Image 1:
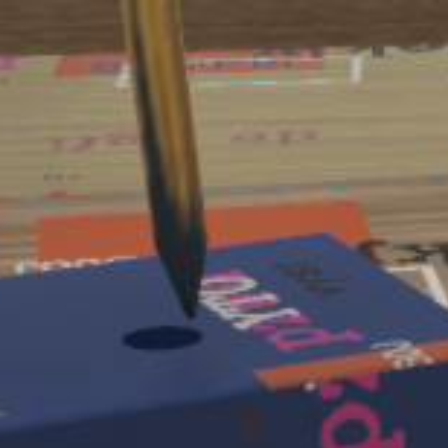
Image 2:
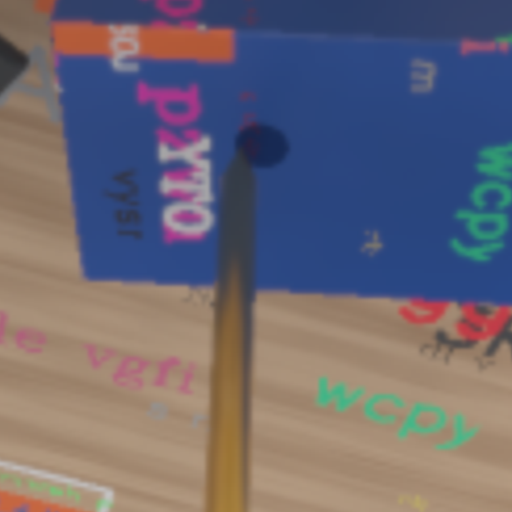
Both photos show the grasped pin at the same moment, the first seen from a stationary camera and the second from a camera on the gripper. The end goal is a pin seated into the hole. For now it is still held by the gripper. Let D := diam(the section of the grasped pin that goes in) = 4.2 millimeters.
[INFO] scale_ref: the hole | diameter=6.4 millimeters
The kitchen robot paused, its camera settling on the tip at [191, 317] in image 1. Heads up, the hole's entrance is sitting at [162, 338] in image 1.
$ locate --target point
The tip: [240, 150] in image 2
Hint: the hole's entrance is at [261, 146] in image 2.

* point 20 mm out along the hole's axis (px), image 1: [141, 85]
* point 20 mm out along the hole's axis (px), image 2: [243, 266]
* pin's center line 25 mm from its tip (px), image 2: [234, 287]
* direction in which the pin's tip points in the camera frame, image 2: [0.04, -0.75, 0.66]
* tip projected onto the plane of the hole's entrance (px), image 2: [241, 141]
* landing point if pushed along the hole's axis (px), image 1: [192, 335]

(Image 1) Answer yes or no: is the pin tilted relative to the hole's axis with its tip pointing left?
no

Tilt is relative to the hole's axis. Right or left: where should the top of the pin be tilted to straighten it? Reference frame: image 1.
right

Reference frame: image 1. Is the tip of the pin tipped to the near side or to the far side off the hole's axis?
far side

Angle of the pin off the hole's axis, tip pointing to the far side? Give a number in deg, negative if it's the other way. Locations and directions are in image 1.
+7
